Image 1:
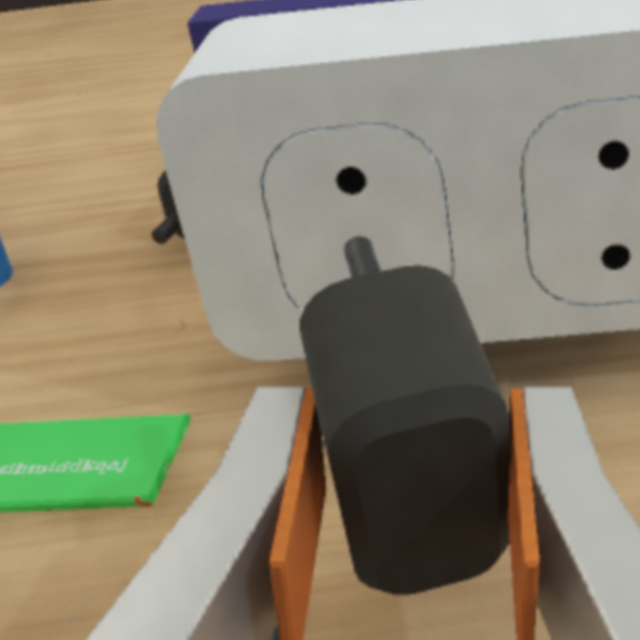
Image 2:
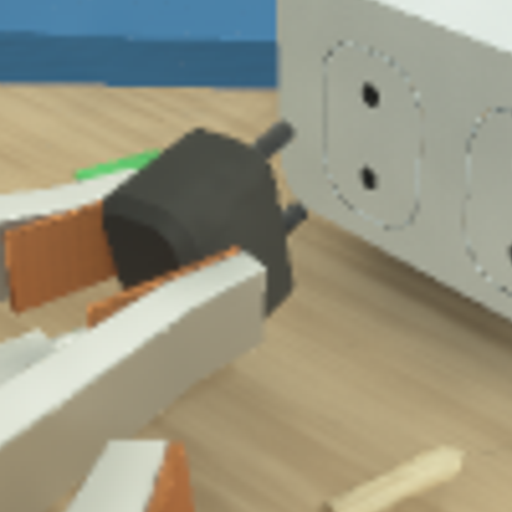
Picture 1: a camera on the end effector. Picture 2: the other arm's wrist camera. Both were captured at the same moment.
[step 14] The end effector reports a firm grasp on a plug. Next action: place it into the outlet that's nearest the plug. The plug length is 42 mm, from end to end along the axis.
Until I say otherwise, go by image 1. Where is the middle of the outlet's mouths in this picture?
(360, 231)
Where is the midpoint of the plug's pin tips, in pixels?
(365, 295)
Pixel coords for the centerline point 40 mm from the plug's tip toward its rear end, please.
(428, 498)
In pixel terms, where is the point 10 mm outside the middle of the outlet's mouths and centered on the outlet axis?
(355, 259)
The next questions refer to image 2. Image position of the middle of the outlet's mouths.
(369, 137)
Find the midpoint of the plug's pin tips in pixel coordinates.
(294, 170)
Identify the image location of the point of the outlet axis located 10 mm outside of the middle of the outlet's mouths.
(333, 150)
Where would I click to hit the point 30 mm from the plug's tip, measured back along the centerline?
(197, 253)
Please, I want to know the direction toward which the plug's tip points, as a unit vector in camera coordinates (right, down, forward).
[0.50, -0.61, 0.62]
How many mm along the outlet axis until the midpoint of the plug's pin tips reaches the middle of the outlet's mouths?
22.8 mm
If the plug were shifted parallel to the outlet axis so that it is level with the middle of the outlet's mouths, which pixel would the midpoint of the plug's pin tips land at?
(378, 140)
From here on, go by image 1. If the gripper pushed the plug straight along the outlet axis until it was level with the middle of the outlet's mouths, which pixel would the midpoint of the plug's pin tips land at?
(375, 227)
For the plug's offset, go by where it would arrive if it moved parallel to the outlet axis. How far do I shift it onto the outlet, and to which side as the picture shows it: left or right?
2.5 mm to the left
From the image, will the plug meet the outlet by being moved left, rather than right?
Yes
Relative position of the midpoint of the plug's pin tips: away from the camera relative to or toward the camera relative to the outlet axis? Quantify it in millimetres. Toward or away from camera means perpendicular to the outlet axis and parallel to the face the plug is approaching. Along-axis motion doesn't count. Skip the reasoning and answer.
Toward, 1.3 mm
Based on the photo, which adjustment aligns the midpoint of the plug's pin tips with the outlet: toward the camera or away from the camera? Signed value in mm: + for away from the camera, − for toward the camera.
1.3
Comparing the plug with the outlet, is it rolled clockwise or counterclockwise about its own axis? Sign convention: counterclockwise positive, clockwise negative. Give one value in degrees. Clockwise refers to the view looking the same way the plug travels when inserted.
-1
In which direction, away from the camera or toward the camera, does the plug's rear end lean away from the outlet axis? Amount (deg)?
Away, 6 degrees
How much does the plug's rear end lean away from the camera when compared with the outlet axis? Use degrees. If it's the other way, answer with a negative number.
6
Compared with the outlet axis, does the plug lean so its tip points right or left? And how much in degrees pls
Left, 16 degrees
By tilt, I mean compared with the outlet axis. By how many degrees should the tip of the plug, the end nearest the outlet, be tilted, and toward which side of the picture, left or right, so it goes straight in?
16° to the right
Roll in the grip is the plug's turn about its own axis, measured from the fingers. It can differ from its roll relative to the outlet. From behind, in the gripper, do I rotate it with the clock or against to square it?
with
